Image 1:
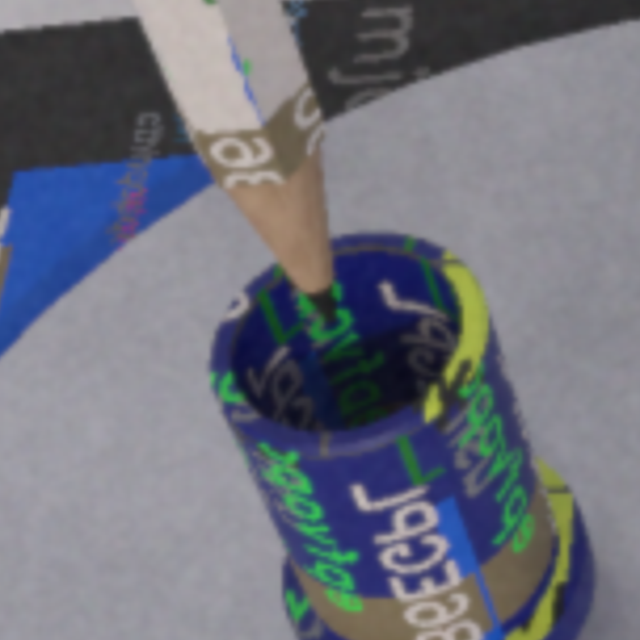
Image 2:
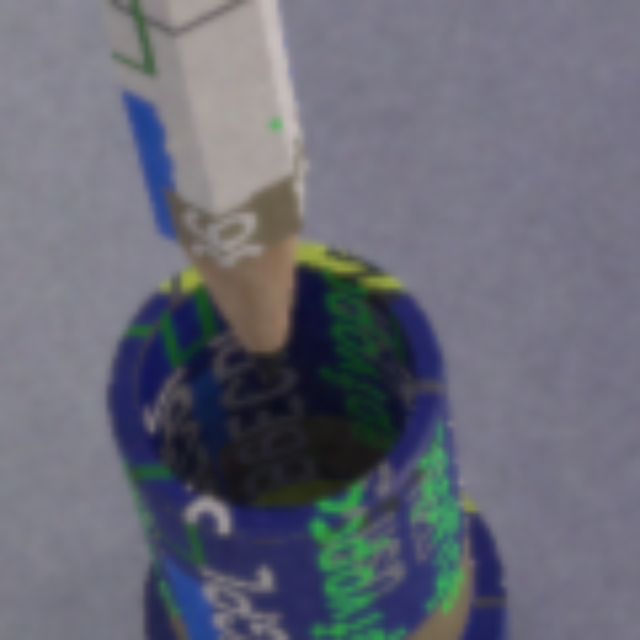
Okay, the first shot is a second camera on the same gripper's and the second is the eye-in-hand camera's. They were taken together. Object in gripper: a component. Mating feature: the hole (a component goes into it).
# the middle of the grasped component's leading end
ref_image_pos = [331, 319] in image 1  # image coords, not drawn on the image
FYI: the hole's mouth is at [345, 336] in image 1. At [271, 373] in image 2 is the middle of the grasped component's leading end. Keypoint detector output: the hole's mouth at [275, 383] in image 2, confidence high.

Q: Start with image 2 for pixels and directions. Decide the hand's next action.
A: It's lined up and straight, so slide it straight in.
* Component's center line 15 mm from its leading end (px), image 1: [270, 163]
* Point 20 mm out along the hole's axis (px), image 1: [264, 126]
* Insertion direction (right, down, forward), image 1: [0.25, 0.55, 0.80]
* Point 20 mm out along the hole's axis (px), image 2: [228, 176]
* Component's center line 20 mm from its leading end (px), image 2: [225, 163]
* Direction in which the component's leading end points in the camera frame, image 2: [0.02, 0.33, 0.94]
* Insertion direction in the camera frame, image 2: [0.02, 0.33, 0.94]
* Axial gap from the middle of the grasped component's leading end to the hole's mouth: 2 mm
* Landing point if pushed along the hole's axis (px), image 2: [275, 391]
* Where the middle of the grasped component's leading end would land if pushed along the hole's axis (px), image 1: [338, 337]
